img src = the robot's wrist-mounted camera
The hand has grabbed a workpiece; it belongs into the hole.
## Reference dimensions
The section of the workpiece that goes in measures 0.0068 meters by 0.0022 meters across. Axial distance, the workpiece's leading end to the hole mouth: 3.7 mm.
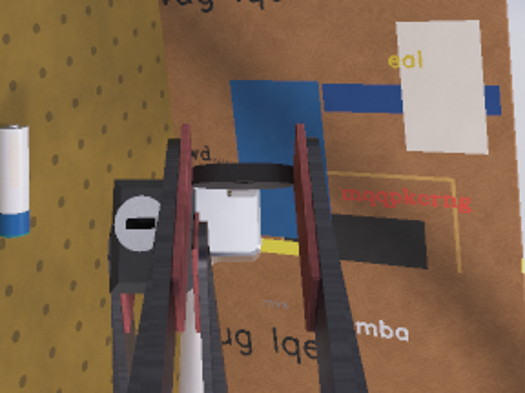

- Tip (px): (240, 192)
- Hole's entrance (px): (140, 223)
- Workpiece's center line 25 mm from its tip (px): (241, 184)
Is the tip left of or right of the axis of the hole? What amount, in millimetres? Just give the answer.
24 mm right
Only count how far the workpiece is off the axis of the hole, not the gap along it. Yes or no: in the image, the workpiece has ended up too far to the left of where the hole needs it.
No
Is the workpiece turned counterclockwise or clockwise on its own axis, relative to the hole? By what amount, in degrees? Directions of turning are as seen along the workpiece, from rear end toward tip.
0 degrees
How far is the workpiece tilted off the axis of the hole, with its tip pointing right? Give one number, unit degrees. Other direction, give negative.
0
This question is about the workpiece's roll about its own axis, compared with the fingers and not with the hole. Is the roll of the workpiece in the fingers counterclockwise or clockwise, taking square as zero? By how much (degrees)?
0 degrees
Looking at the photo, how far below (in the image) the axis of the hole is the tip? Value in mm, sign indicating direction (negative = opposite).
-7
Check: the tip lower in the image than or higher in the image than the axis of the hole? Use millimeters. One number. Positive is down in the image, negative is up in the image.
-7
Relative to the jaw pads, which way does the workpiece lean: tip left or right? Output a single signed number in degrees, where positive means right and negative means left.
0
